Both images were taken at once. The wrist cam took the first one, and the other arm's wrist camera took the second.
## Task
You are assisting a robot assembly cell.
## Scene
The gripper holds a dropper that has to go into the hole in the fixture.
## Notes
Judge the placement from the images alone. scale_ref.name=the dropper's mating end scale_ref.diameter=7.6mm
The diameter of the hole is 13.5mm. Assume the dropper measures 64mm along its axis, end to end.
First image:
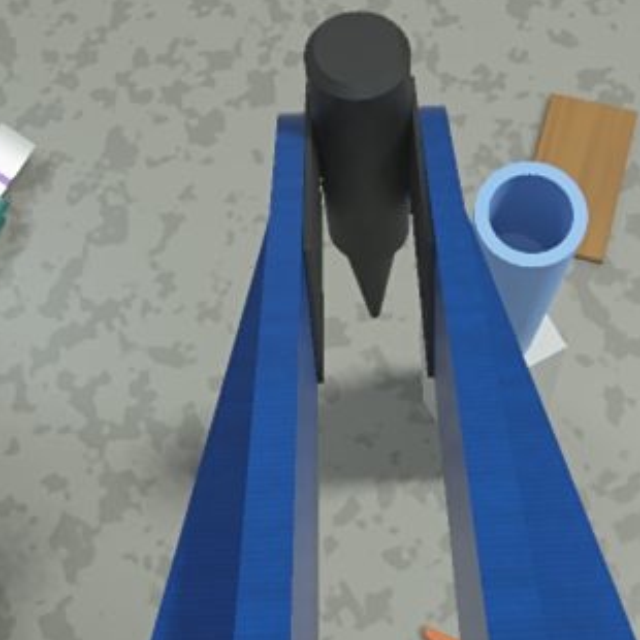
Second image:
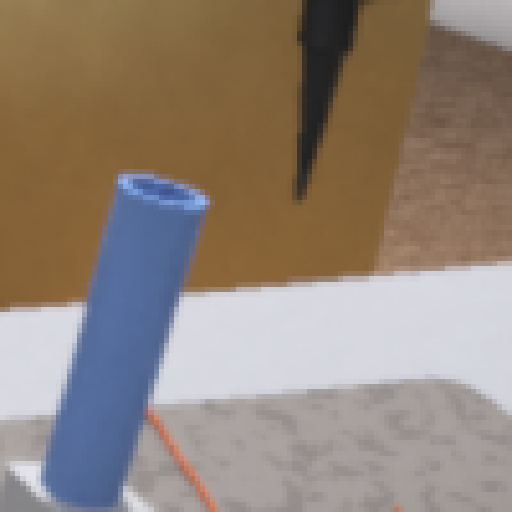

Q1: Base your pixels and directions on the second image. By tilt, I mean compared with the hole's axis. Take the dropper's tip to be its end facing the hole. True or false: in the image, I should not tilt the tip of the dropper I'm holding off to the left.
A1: False

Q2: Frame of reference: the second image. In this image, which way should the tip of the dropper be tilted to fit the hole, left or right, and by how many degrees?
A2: Left, 5.7 degrees

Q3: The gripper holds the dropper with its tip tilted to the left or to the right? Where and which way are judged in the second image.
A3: The tip is tilted to the right.

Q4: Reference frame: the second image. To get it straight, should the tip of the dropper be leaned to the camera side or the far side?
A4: Lean it 2.4° to the camera side.

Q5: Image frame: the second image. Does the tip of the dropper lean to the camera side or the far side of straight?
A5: It leans to the far side, by 2.4°.

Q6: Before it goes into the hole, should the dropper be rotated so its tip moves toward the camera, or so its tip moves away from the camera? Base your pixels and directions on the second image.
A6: It should be rotated so its tip moves toward the camera.

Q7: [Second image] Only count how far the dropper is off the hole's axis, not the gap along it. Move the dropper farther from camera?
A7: Yes

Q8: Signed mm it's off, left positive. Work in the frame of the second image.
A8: -24.6 mm

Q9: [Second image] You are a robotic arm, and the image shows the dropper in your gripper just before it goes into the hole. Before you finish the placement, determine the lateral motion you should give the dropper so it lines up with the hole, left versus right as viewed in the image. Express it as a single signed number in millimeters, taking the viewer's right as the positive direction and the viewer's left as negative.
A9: -24.6 mm
